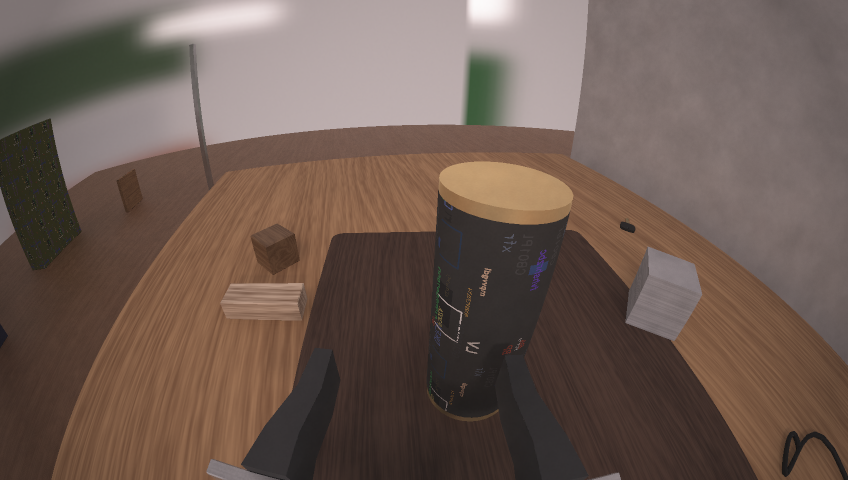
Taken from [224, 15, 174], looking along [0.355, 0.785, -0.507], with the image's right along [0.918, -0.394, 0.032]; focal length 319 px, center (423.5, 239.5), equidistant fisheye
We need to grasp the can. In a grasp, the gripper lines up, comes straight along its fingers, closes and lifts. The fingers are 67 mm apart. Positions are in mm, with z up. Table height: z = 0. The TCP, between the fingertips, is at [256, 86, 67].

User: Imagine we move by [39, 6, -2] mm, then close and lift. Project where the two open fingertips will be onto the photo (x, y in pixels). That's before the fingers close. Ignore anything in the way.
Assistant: [418, 336] and [557, 335]

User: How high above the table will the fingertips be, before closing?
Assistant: 65 mm

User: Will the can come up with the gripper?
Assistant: No.
